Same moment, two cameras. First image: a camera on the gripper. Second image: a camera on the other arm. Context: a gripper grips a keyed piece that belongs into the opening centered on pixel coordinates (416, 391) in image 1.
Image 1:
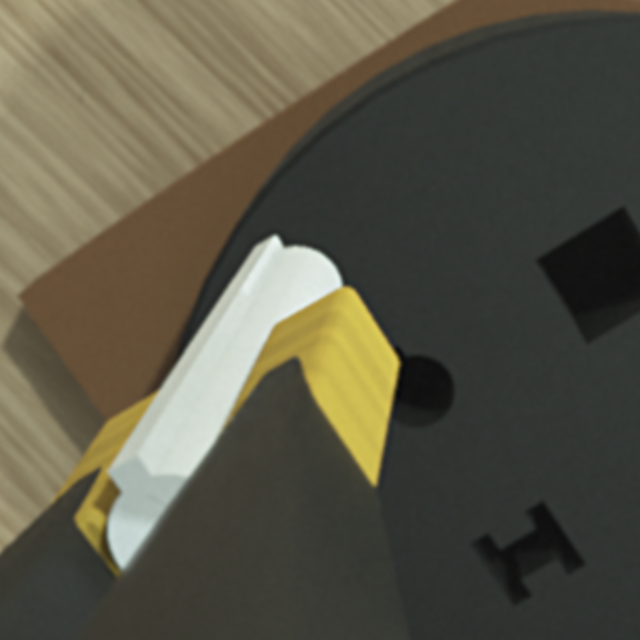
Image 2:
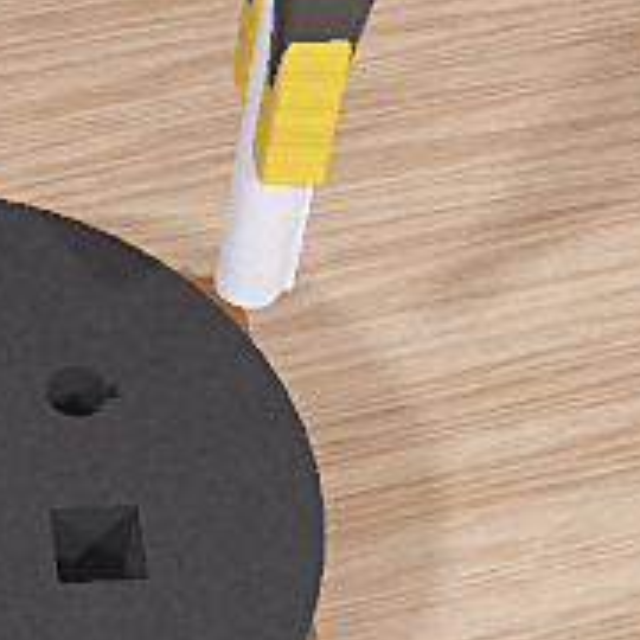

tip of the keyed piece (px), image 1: (297, 290)
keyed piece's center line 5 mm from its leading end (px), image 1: (290, 303)
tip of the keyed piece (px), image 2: (247, 284)
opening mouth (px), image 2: (76, 391)
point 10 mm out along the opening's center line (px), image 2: (81, 353)
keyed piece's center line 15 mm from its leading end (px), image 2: (260, 213)
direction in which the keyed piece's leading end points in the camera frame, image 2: [0.00, 0.68, 0.73]
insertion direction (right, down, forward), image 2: [-0.01, 0.62, 0.79]
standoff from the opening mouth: 25 mm
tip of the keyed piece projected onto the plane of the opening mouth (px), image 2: (224, 383)
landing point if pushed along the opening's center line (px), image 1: (312, 244)

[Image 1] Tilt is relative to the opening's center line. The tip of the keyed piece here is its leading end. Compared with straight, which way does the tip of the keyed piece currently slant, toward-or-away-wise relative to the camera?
Toward the camera

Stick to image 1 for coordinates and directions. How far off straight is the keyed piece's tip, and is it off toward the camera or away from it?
3°, toward the camera

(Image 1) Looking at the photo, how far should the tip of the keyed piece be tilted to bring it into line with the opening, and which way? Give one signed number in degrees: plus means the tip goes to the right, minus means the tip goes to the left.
-4°

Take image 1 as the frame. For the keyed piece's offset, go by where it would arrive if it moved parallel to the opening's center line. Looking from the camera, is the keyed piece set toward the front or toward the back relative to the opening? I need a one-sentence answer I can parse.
It is set toward the front.

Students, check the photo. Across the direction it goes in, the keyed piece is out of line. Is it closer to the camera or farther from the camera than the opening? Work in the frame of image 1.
Closer

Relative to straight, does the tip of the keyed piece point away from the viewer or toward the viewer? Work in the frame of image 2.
toward

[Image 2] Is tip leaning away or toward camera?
toward

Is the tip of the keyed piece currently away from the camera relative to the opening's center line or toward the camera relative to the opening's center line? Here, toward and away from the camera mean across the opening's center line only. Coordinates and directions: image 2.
away

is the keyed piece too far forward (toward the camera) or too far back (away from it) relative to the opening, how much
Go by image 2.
too far back, 7 mm
